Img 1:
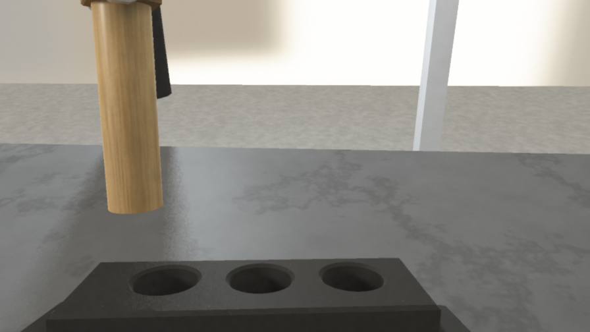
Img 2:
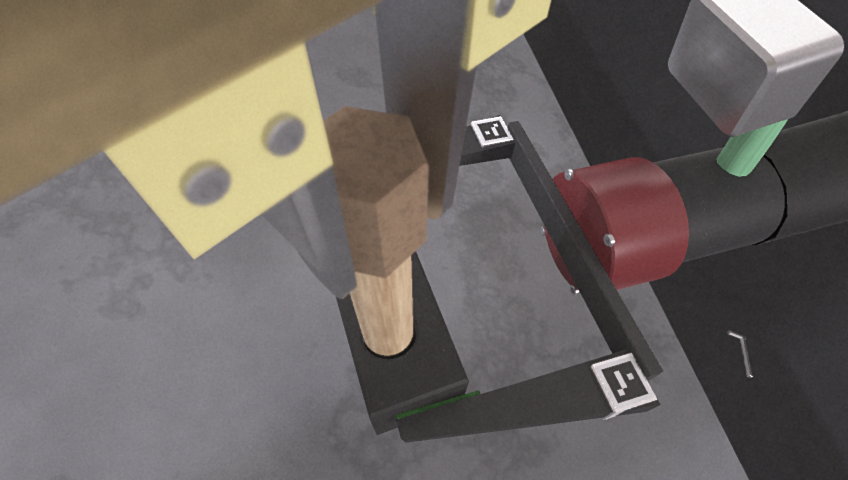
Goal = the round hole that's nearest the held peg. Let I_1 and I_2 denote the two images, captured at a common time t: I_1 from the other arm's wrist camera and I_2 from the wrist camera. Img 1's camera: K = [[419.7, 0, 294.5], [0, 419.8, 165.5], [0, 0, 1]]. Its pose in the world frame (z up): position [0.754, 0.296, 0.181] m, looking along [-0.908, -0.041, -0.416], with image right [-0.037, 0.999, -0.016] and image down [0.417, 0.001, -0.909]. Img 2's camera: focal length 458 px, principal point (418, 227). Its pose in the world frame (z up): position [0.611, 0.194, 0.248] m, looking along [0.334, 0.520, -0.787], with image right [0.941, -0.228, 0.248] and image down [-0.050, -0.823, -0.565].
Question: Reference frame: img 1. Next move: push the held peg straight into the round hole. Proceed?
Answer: Not yet. Shift the held peg 7.4 mm right and 3.8 mm toward the camera. Then slide it straight in.
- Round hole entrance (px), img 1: (165, 278)
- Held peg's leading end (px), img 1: (136, 206)
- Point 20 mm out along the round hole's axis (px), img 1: (163, 215)
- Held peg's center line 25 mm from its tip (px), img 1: (130, 122)
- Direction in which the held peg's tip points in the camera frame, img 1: [0.00, 0.98, 0.17]
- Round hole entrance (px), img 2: (389, 331)
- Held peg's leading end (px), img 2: (387, 330)
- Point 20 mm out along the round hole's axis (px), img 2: (385, 308)
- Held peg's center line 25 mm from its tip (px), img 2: (382, 296)
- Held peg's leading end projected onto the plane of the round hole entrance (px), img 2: (391, 354)
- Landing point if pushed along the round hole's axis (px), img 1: (140, 277)

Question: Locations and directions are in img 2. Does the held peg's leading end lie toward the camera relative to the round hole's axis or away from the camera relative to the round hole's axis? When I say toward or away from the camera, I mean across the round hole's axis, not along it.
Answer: Toward
